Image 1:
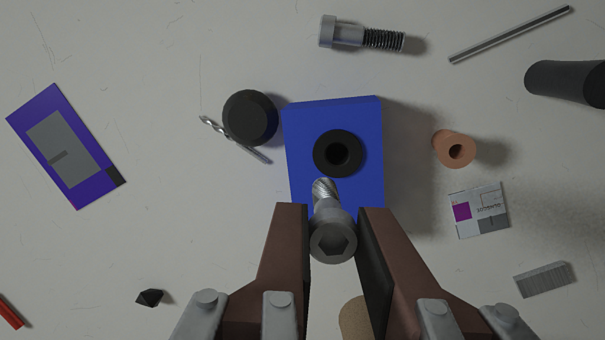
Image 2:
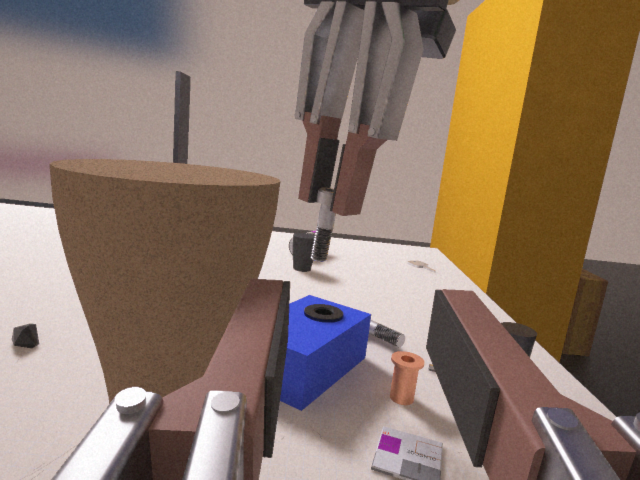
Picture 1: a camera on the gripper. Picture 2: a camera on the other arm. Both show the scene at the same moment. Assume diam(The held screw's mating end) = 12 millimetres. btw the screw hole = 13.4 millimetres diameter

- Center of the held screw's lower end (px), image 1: [324, 187]
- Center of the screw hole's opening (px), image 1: [337, 154]
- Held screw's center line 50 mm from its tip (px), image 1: [333, 243]
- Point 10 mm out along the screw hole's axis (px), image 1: [337, 159]
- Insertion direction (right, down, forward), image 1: [0.11, -0.31, 0.94]
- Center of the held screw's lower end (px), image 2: [318, 258]
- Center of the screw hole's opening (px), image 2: [323, 311]
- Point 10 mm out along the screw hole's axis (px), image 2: [325, 298]
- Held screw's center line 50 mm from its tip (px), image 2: [332, 191]
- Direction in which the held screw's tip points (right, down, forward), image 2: [-0.18, 0.94, 0.29]
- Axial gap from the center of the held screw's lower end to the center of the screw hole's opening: 39 mm
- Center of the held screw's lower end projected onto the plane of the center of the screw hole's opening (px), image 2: [313, 310]
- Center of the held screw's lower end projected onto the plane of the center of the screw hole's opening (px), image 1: [327, 163]

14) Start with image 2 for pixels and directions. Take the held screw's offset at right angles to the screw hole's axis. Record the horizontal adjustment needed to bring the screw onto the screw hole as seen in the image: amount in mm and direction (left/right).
8 mm right

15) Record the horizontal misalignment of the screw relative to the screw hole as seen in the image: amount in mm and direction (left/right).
8 mm left

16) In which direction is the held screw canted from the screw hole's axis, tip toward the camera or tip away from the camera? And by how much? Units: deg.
Away, 4.6°

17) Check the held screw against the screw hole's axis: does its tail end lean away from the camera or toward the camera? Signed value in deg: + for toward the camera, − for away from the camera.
4.6

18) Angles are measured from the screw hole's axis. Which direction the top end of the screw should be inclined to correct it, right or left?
It should be inclined to the left.

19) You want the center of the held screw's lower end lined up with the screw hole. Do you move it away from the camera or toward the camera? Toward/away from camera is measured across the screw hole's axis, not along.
Away

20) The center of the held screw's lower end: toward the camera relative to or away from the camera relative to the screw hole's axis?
Toward
